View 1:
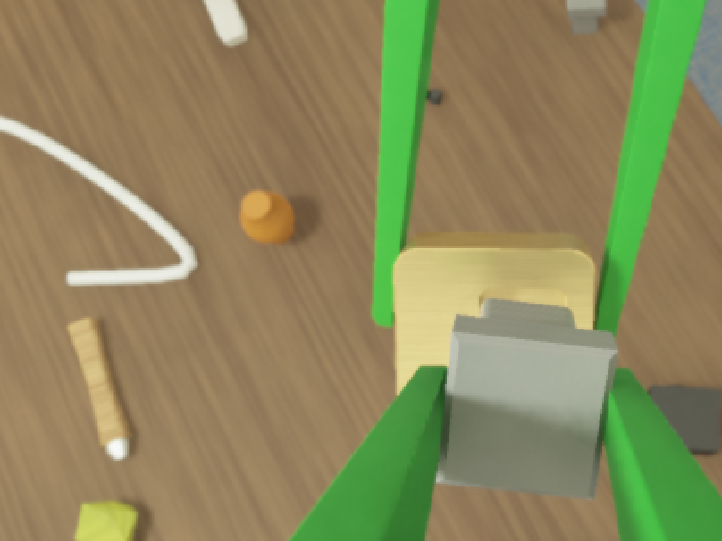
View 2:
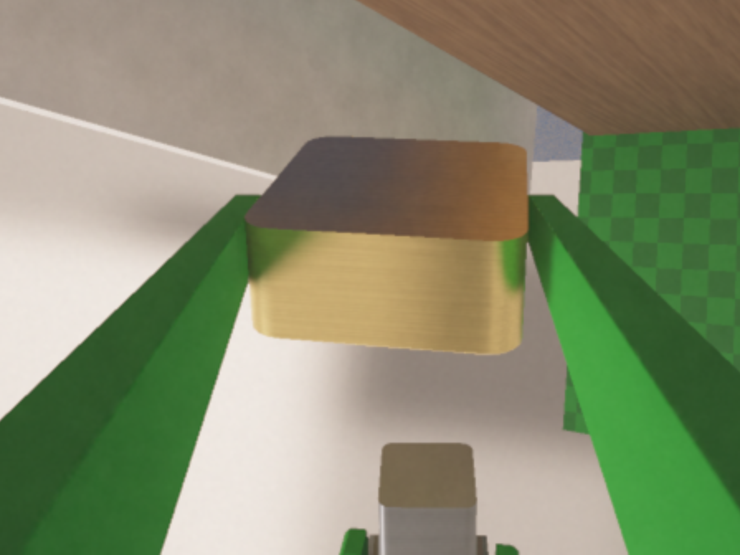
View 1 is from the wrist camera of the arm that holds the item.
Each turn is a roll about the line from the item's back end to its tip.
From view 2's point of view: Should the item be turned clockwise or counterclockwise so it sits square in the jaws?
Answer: Clockwise
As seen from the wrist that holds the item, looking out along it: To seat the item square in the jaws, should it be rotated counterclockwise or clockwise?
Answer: Counterclockwise
